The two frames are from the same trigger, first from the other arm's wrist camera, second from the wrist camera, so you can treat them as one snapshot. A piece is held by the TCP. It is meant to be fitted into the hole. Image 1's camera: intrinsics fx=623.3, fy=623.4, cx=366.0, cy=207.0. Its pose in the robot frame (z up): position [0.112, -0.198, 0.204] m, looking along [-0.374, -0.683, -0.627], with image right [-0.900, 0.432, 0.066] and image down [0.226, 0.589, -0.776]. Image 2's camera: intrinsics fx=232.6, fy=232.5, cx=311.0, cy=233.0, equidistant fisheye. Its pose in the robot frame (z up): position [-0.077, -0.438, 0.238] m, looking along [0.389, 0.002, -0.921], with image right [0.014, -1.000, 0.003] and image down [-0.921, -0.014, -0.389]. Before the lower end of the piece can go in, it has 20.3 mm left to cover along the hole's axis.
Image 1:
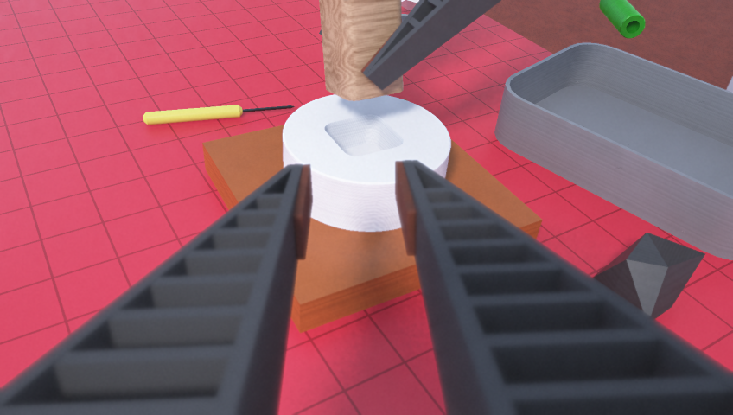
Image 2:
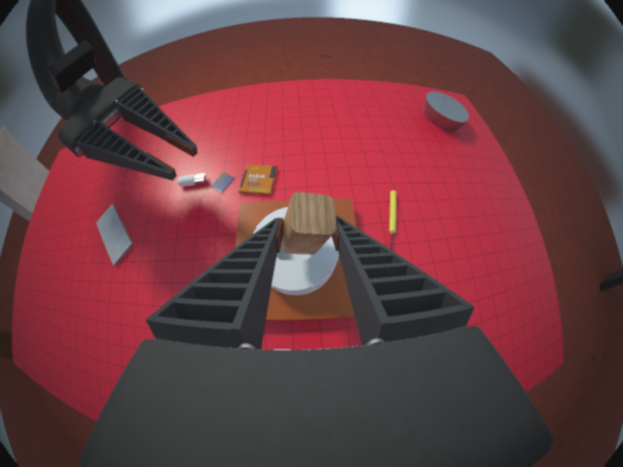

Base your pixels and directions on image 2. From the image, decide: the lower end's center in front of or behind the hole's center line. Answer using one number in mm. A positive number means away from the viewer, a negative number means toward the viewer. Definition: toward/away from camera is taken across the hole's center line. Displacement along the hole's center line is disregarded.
-3.1
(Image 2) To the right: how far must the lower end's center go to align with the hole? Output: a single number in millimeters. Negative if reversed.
-6.1
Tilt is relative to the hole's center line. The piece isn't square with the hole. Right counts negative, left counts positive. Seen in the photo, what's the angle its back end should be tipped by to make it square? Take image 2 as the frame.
14°
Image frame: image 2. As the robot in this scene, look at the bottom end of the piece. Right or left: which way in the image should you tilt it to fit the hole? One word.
right
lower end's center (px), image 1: (364, 89)
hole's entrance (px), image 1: (363, 134)
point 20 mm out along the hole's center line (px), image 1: (366, 97)
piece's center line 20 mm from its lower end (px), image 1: (361, 45)
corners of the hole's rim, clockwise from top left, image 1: (320, 125), (375, 112), (408, 143), (349, 158)
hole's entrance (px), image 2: (293, 243)
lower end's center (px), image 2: (300, 236)
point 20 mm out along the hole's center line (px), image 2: (292, 234)
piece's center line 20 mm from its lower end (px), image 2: (305, 226)
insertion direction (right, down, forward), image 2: [0.00, 0.39, 0.92]
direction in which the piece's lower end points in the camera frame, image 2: [-0.25, 0.38, 0.89]
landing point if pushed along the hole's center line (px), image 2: (301, 245)
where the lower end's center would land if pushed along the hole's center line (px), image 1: (361, 126)
